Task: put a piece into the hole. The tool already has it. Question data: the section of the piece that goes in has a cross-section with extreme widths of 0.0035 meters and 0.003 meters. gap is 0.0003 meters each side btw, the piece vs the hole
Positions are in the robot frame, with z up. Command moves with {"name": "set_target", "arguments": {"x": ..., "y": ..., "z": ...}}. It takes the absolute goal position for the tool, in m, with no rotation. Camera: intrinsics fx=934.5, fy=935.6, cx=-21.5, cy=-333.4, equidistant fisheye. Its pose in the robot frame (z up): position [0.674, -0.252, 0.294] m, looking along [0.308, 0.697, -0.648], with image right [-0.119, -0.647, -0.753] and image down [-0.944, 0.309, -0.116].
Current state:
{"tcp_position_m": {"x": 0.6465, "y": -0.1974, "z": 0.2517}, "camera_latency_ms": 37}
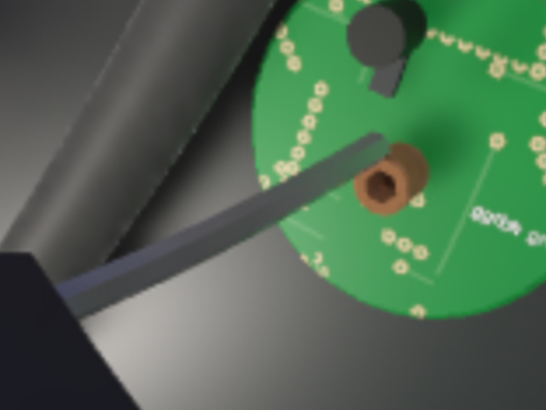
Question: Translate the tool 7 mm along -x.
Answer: {"name": "set_target", "arguments": {"x": 0.6395, "y": -0.1974, "z": 0.2517}}
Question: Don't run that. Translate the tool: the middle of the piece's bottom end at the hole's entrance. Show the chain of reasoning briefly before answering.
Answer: Now at {"x": 0.6465, "y": -0.1974, "z": 0.2517}
Move by {"x": -0.0057, "y": 0.0017, "z": -0.0030}
x: 0.6465 - 0.0057 = 0.6408
y: -0.1974 + 0.0017 = -0.1957
z: 0.2517 - 0.0030 = 0.2487
Final answer: {"name": "set_target", "arguments": {"x": 0.6408, "y": -0.1957, "z": 0.2487}}
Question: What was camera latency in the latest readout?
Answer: 37 ms
